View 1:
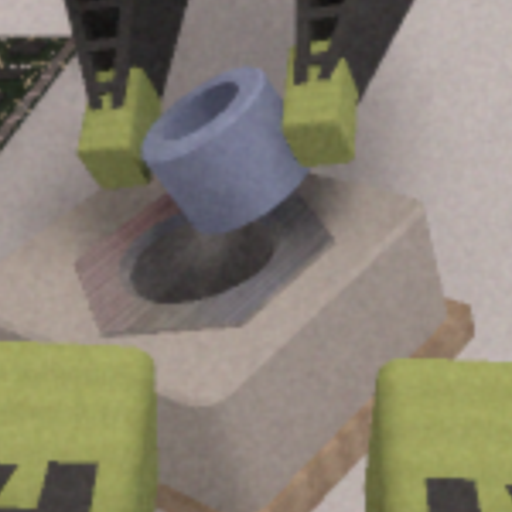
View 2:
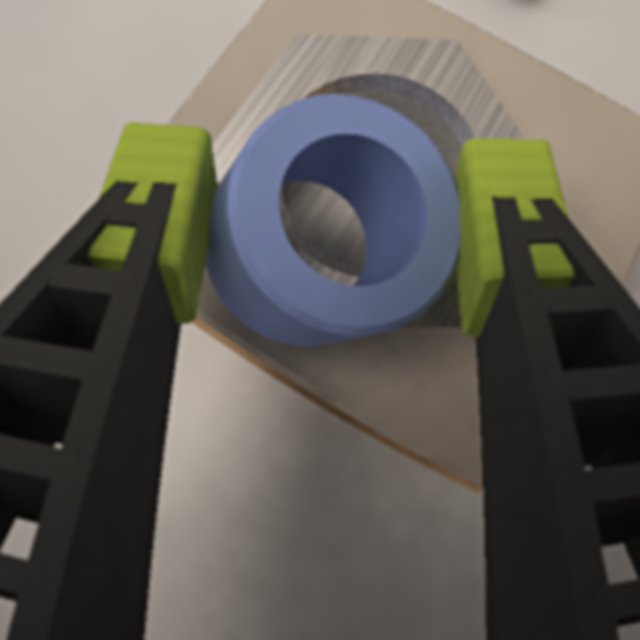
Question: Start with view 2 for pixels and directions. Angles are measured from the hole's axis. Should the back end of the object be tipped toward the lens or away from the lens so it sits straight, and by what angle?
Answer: Toward the lens, 2°

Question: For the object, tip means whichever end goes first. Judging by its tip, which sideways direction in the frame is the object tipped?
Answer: Left

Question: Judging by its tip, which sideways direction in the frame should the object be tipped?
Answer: Right

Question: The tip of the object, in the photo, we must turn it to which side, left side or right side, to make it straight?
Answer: right

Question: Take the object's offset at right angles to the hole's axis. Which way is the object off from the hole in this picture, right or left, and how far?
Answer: Left, 8.8 mm

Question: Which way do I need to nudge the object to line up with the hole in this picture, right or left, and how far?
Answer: Right, 8.8 mm

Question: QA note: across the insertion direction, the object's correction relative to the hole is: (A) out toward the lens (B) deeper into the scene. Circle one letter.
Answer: B

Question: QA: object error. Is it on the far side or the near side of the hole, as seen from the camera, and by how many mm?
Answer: Near side, 12.6 mm

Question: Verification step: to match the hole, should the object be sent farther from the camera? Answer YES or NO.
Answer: YES
